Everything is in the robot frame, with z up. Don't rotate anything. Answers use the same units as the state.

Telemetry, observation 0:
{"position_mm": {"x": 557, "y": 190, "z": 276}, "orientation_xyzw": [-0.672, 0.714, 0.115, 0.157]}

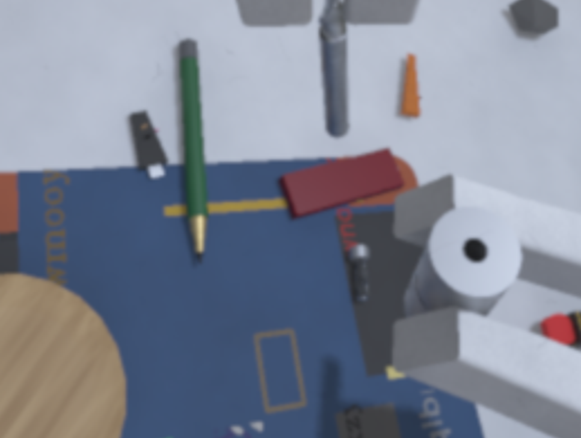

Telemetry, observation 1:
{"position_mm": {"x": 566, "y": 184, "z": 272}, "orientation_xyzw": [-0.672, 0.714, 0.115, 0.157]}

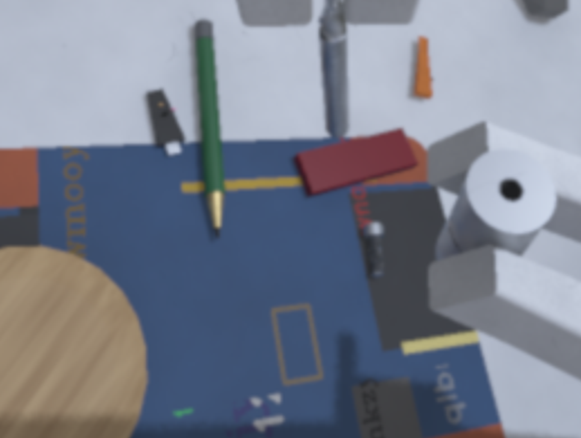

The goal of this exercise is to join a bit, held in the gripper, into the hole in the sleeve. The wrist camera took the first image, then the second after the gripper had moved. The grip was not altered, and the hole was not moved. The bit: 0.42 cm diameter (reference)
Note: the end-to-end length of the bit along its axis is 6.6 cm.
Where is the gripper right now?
{"x": 566, "y": 184, "z": 272}
